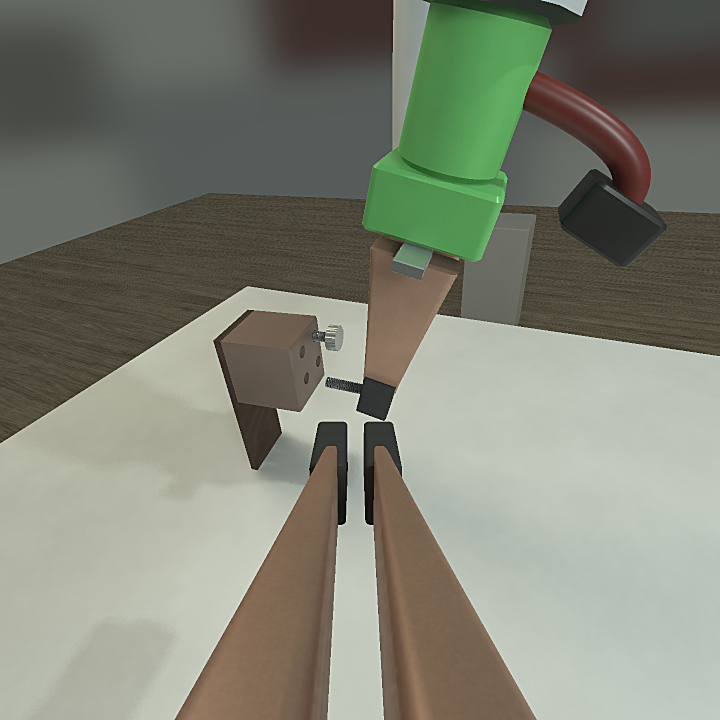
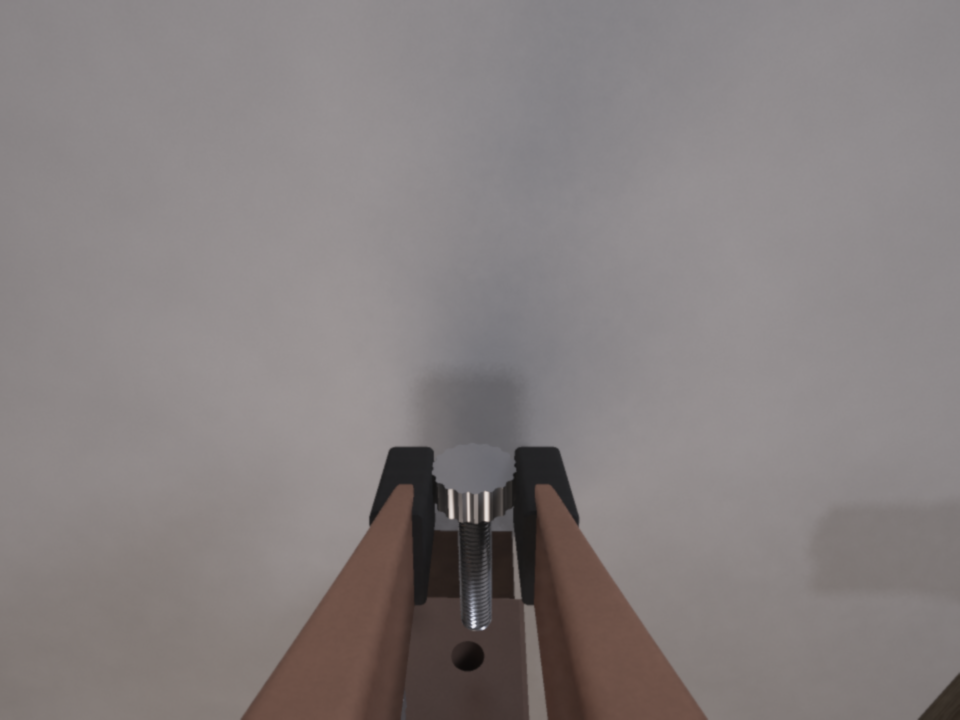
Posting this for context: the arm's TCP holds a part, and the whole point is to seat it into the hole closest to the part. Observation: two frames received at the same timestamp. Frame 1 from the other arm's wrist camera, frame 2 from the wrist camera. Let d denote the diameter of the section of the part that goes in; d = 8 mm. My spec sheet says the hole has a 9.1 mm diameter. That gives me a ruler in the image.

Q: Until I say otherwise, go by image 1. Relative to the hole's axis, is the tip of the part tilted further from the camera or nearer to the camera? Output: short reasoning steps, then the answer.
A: If it were straight, the part would be seen about 70° from end-on
It's seen about 73° from end-on
Its rear end leans 73 - 70 = 3° further from the camera, so its tip points nearer to the camera
Answer: Nearer

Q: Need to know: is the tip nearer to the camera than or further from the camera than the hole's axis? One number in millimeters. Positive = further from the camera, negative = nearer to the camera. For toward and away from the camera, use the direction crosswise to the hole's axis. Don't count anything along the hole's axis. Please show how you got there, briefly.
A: Image 1: tip at (326, 381), hole at (306, 378)
Image 2: tip at (476, 619), hole at (467, 655)
Let g be the gap along the axis, d the offset away from image 1's camera, and s the offset downward in image 1
s ≈ 0.6 mm
In image 1 it looks 14.7 mm out along the axis: 0.92 g + 0.39 d = 14.7
In image 2 it looks 2.3 mm across the axis (right is positive): -0.75 d + 0.66 s = 2.3
Solving: g = 17.1 mm, d = -2.5 mm
Answer: -2.5
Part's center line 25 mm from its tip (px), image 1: (360, 388)
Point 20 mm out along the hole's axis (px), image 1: (331, 381)
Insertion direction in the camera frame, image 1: [-0.95, -0.12, 0.29]
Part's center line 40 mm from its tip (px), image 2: (474, 494)
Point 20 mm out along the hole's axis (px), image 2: (466, 608)
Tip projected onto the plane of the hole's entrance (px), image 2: (476, 659)
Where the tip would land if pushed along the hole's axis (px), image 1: (305, 378)

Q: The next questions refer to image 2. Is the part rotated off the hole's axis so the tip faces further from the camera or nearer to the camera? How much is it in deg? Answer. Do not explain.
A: Nearer, 5°

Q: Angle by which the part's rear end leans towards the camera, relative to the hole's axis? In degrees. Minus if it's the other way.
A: -5
